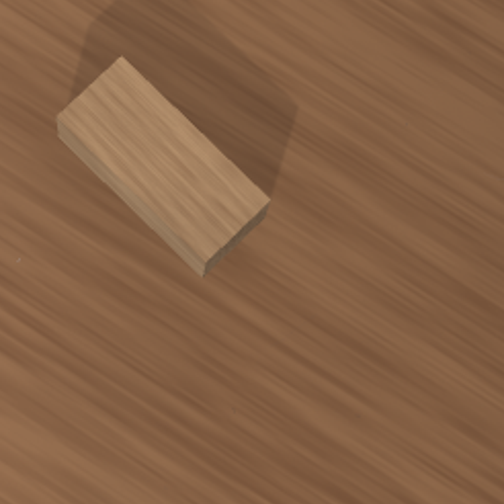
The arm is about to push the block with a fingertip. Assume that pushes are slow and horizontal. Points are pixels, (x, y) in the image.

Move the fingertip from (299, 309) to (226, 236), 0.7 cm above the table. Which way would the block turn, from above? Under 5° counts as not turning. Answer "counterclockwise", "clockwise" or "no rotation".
no rotation
